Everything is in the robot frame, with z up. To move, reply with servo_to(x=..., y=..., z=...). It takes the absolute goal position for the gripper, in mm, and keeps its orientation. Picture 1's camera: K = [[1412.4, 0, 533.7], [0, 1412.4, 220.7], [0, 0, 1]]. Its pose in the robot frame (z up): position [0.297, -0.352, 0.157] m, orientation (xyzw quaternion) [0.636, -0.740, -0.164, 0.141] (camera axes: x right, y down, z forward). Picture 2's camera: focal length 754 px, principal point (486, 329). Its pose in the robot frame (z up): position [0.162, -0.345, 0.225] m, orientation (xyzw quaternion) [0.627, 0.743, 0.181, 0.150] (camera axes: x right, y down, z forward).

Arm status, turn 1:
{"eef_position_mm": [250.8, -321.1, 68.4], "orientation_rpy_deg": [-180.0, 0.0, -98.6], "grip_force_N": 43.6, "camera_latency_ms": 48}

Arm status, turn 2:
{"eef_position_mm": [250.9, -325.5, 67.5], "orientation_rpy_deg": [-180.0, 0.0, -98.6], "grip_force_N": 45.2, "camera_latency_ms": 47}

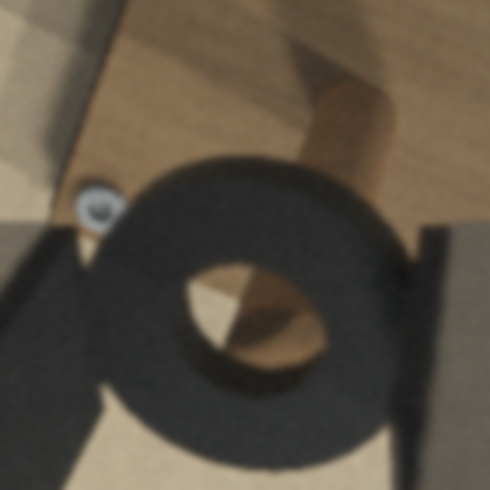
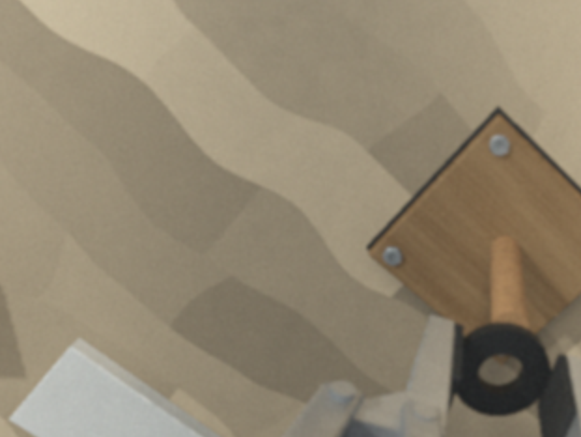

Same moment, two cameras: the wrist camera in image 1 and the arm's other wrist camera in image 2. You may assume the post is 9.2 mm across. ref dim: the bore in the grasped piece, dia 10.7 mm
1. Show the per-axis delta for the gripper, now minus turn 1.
[0.1, -4.4, -0.9]
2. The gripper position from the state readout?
[250.9, -325.5, 67.5]
